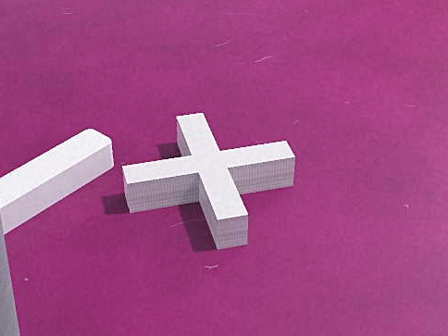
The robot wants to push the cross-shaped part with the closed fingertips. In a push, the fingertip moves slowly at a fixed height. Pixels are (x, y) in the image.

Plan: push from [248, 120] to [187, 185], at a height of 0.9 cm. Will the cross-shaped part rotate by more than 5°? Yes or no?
Yes
